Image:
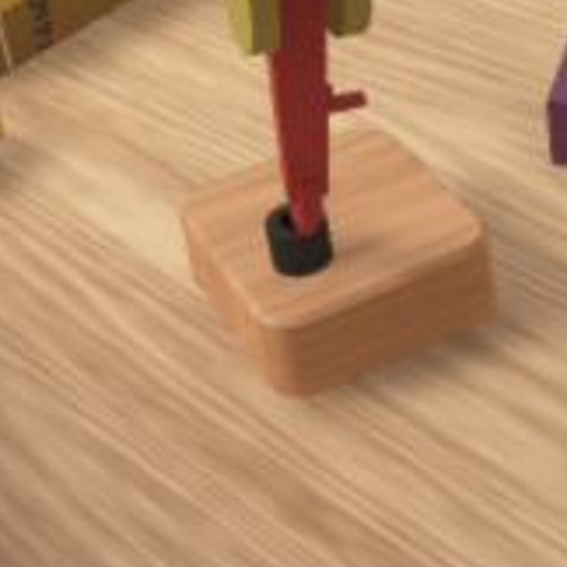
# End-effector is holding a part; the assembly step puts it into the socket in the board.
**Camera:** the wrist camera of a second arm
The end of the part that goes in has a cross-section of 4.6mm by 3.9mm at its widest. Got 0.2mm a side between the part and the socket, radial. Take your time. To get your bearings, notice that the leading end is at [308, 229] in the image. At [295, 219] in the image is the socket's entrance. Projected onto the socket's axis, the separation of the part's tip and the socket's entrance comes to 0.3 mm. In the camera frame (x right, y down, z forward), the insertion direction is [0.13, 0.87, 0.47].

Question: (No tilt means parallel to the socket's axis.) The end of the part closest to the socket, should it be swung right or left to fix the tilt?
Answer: It should be swung right.
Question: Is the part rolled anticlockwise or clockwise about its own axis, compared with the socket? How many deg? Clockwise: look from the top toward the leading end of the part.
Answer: Hard to tell from this view: probably between 12° clockwise and 31° anticlockwise. I'd look again from closer, or from another side.
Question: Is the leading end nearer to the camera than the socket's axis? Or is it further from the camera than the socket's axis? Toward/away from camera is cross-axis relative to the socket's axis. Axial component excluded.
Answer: Nearer
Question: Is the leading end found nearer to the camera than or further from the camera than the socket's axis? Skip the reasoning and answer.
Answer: Nearer
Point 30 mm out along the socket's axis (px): [261, 28]
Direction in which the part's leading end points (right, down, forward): [0.05, 0.90, 0.44]
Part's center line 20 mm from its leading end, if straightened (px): [286, 103]
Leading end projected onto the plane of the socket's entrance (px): [309, 230]
